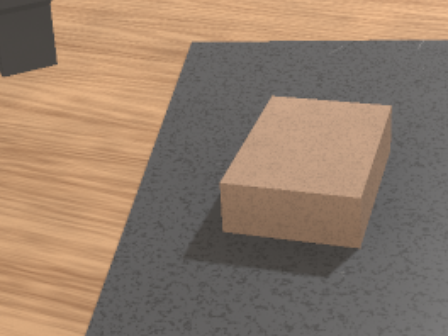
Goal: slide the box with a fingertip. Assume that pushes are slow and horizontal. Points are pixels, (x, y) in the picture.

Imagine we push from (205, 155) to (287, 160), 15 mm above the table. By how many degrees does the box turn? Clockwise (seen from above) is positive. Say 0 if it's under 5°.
0
